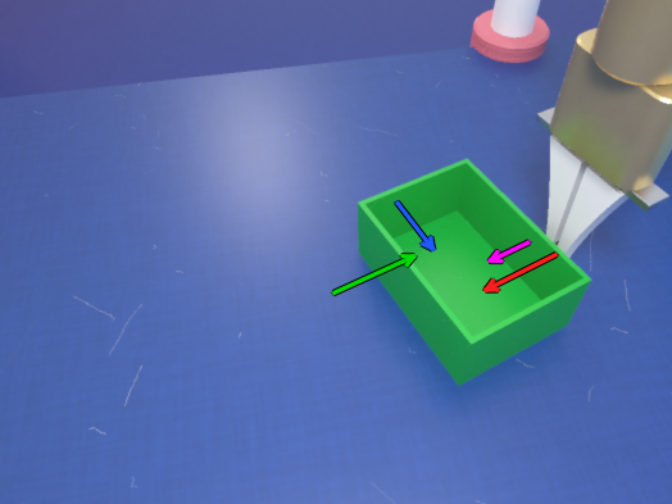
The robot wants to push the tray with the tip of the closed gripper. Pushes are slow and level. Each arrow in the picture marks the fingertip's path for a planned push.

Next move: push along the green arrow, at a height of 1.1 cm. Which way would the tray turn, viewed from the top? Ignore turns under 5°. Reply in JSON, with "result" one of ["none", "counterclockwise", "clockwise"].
{"result": "clockwise"}
